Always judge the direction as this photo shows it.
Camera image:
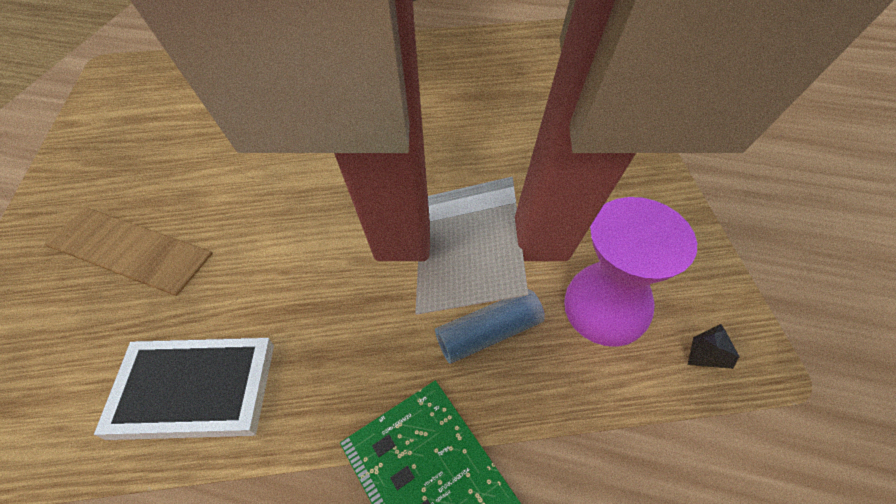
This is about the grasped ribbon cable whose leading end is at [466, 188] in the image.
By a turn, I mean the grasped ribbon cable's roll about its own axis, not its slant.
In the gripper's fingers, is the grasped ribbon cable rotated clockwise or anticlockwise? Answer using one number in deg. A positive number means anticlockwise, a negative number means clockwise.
17
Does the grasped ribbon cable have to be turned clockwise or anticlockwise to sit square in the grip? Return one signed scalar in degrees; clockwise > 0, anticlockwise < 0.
17
